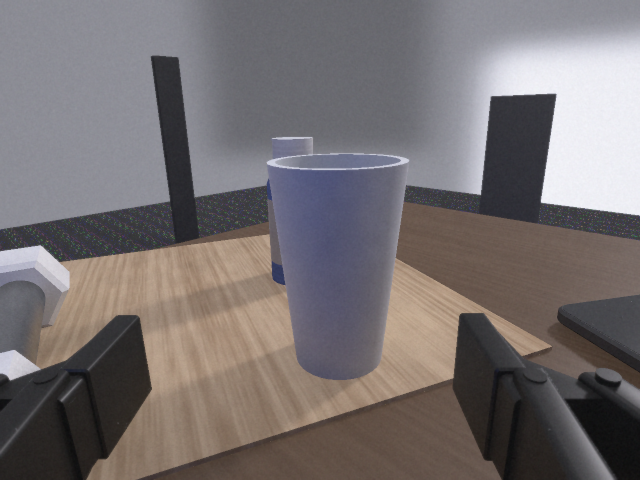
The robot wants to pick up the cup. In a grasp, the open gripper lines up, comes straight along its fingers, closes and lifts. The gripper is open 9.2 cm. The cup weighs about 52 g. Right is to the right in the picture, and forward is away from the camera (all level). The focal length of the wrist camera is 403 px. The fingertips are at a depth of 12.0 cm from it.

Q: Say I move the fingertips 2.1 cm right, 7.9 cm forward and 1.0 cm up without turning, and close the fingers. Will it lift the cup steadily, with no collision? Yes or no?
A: Yes
